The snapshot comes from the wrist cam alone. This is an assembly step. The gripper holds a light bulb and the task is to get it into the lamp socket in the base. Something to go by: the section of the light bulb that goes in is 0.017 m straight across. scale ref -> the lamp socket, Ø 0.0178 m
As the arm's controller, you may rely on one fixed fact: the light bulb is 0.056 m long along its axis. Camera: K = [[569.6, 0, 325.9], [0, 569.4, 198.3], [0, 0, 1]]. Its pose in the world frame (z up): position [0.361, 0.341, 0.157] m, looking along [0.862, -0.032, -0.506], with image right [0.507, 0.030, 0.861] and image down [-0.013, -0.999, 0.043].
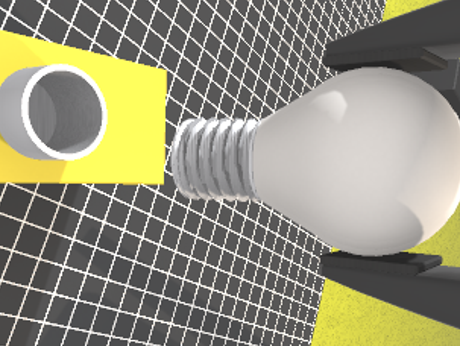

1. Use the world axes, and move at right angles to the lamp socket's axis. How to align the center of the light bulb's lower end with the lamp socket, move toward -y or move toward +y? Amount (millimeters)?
+y, 9.4 mm
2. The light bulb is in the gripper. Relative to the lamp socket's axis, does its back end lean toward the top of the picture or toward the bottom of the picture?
down
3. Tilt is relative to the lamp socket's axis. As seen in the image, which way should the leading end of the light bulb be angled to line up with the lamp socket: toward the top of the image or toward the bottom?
bottom
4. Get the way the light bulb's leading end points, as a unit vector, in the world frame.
[-0.30, 0.00, -0.95]
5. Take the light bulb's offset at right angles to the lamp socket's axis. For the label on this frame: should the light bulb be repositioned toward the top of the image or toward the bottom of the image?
Top
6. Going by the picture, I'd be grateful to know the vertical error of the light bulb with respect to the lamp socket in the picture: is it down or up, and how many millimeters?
Down, 10.2 mm
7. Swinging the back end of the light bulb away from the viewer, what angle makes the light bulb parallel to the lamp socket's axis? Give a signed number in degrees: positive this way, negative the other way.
-17
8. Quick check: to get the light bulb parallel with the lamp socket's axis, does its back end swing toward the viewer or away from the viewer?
toward
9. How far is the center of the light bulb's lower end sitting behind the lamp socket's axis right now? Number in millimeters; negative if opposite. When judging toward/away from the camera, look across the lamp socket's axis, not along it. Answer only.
+8.0
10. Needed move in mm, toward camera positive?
8.0 mm
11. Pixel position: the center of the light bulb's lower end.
(189, 158)
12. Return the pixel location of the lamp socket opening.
(67, 112)
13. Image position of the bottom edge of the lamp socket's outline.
(70, 153)
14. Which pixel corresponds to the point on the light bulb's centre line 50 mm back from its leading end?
(436, 163)
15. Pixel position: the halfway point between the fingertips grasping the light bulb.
(337, 162)
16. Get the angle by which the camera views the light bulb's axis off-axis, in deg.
63°
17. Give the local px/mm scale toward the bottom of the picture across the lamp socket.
4.7
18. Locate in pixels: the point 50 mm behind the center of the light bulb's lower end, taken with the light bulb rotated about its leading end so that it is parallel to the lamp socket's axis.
(418, 161)
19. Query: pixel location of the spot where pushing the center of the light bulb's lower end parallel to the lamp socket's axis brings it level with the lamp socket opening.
(101, 158)
